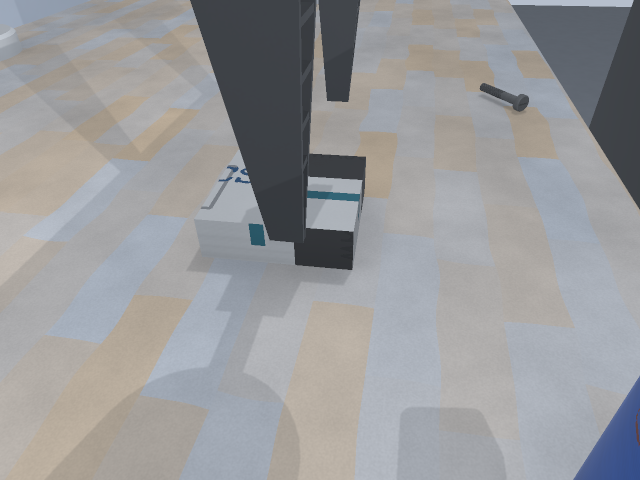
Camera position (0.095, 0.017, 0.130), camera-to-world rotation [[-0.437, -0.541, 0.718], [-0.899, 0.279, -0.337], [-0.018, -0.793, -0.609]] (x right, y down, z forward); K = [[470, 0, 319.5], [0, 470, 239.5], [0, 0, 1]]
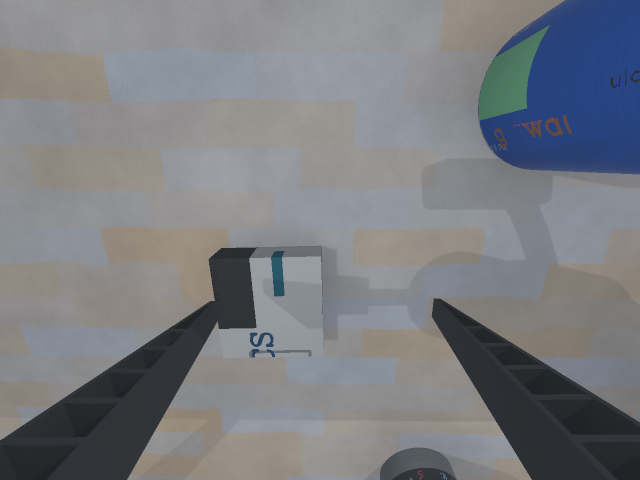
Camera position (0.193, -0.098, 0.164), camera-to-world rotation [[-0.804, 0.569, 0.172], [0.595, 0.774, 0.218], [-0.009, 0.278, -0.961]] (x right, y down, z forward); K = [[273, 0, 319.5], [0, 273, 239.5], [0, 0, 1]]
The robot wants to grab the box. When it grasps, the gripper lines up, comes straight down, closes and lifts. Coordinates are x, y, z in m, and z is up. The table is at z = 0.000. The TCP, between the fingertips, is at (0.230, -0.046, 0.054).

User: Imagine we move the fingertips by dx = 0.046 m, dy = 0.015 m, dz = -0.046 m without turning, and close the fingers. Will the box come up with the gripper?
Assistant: Yes

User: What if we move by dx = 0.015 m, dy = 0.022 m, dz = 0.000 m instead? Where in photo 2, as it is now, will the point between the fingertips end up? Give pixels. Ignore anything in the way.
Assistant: (326, 357)

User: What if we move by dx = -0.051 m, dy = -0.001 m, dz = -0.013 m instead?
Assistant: (412, 234)
